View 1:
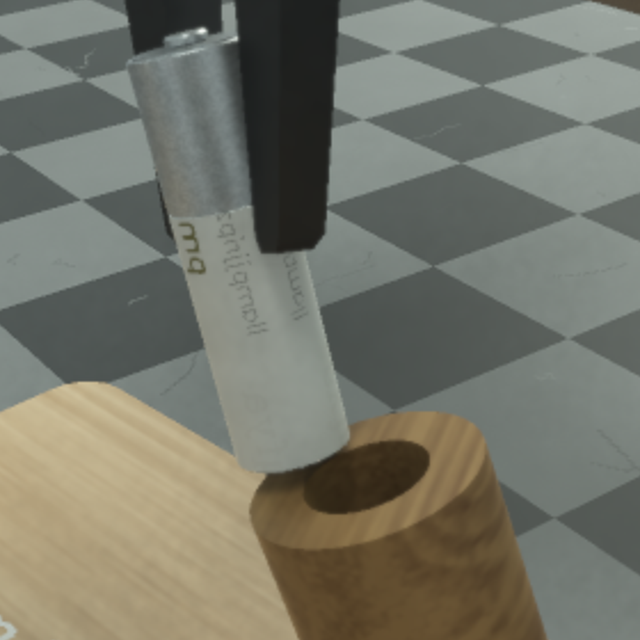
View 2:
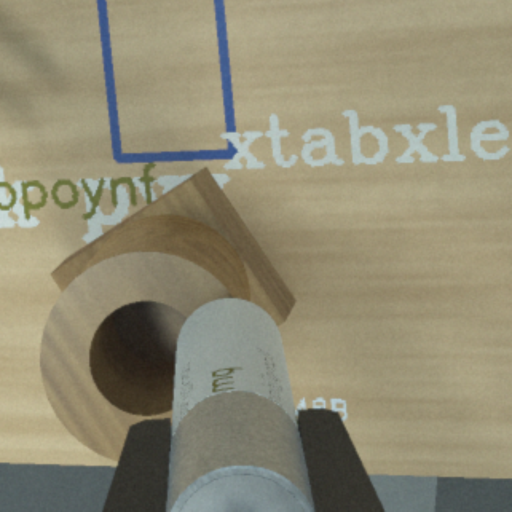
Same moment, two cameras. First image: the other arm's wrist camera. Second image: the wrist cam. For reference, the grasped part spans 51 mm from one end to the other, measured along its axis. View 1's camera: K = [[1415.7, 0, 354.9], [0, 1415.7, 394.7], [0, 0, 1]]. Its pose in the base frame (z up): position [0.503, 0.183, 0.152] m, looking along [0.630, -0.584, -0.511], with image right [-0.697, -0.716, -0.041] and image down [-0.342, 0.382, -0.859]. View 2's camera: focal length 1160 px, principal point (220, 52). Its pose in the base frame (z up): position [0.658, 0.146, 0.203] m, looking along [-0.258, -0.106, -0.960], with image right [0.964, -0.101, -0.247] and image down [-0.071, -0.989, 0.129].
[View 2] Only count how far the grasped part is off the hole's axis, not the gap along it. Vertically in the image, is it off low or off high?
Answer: High
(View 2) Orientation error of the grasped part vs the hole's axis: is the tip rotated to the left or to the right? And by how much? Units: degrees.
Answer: Left, 2°
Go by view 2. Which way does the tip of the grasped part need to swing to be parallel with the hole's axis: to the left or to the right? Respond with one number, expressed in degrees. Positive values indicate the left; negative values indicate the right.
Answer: -2
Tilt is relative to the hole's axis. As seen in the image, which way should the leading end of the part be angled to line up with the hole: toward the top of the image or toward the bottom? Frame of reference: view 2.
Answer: bottom
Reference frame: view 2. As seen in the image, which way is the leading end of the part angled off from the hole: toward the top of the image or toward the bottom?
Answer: top
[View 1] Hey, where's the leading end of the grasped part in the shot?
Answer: (294, 449)
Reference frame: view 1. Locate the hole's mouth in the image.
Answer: (366, 475)
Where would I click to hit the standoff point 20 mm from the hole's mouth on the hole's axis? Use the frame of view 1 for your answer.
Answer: (312, 327)
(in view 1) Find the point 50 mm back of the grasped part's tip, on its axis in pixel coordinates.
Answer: (187, 44)
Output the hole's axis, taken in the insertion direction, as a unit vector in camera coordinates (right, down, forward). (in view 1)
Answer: [0.30, 0.86, 0.42]
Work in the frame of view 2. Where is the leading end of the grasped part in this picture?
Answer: (229, 348)
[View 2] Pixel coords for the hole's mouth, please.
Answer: (146, 358)
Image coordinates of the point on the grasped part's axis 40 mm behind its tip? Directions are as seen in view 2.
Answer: (238, 489)
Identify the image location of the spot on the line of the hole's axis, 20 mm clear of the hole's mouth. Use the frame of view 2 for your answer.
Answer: (132, 397)
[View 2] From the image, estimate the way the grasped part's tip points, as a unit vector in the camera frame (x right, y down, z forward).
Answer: [-0.01, -0.10, 0.99]
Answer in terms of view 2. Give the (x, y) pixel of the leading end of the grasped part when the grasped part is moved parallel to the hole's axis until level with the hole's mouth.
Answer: (229, 345)
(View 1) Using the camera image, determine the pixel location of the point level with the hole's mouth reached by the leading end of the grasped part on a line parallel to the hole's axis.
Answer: (299, 463)
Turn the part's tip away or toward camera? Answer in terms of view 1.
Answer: away
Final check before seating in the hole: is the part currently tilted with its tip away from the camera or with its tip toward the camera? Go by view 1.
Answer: It is tilted with its tip 5° toward the camera.
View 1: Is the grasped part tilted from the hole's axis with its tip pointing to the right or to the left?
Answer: Left
